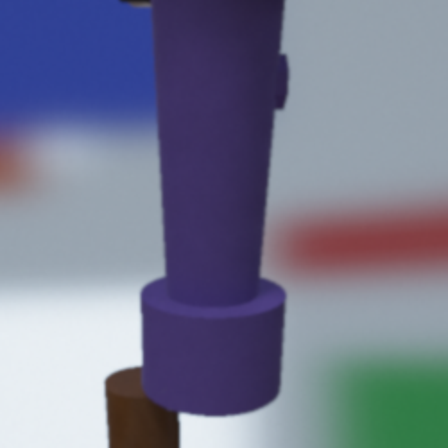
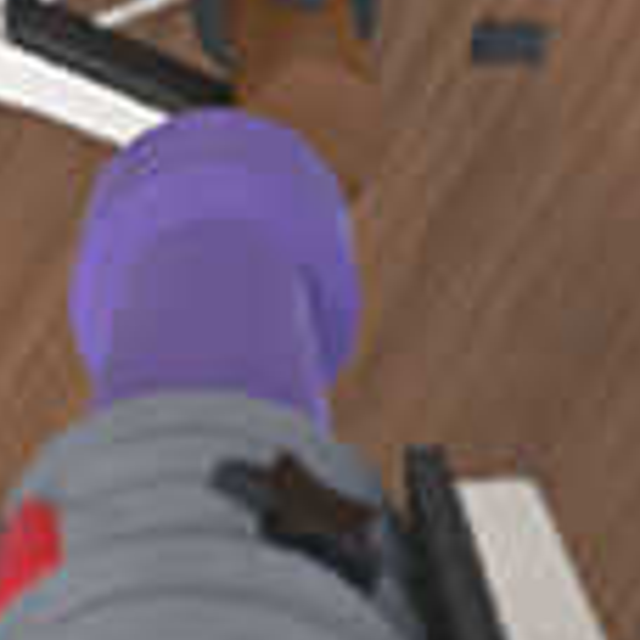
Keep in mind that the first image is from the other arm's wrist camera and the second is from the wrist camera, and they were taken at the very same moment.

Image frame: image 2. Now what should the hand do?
Tilt the held part's back end 2° right, pivoting on its leading end. Shift the held part 9 mm right and 7 mm to the near side. Then push it straight on.
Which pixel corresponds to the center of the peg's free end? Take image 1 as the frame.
(141, 380)
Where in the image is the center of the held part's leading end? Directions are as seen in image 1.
(210, 384)
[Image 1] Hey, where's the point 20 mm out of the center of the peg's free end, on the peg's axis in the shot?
(136, 262)
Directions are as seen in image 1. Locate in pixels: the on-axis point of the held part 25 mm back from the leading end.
(213, 229)
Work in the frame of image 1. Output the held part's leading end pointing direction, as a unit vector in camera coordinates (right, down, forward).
[0.04, 0.93, 0.36]
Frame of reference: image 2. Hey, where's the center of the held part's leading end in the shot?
(217, 235)
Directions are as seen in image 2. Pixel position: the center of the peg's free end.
(316, 138)
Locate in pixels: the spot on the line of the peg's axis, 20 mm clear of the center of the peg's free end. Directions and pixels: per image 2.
(335, 217)
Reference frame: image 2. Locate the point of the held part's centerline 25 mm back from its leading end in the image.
(211, 352)
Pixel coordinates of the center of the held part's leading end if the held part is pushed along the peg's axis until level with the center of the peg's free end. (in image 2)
(216, 233)
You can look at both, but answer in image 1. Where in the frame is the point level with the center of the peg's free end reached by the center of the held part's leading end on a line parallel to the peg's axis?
(210, 387)
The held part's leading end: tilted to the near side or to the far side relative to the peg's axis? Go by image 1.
far side
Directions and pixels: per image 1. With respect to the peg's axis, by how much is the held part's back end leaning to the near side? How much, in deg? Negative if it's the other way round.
2
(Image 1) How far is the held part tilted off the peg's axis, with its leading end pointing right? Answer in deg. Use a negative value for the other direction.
-1
